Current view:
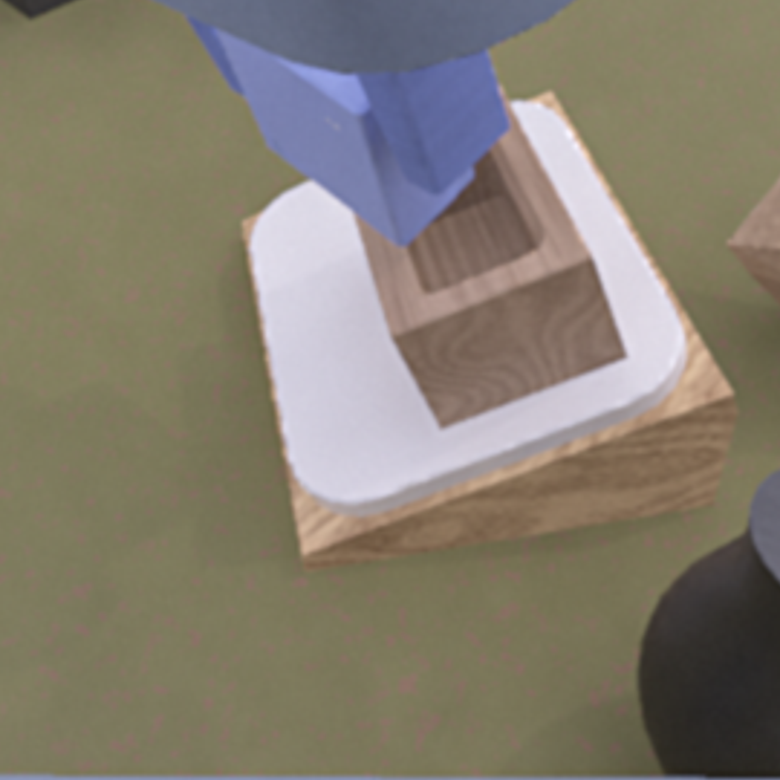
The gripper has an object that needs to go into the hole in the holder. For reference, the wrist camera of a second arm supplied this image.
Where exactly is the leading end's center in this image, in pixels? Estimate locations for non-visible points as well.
x=367, y=160

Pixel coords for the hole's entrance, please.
x=448, y=196

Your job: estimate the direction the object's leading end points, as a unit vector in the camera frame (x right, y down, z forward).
[0.24, 0.56, 0.79]

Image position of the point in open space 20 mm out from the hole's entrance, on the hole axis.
x=402, y=91

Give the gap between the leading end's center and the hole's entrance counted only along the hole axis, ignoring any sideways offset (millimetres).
9 mm

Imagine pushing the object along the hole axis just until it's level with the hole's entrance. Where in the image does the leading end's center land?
x=390, y=205

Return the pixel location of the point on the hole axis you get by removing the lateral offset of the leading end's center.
x=428, y=150

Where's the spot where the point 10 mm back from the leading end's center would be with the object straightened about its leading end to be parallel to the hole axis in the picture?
x=341, y=107

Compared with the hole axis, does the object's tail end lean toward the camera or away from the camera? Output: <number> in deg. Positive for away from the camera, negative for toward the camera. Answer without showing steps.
-17

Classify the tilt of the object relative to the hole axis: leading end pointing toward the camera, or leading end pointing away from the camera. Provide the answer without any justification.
away

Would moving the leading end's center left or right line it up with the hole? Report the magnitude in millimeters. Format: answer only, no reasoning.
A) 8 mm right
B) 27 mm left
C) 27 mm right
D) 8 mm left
A

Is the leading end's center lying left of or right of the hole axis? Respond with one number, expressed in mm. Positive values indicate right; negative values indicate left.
-8

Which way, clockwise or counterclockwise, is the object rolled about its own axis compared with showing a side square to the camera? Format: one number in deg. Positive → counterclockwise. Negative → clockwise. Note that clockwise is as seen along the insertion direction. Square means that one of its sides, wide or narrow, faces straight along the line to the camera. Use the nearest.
+31

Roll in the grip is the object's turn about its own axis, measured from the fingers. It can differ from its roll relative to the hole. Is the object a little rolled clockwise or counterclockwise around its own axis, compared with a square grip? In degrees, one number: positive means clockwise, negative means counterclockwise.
+1

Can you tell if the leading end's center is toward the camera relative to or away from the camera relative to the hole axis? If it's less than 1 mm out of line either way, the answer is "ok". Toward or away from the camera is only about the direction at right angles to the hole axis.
away

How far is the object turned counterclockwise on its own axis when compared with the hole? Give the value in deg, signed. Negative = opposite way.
+30

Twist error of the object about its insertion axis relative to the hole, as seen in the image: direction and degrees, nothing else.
counterclockwise 30°
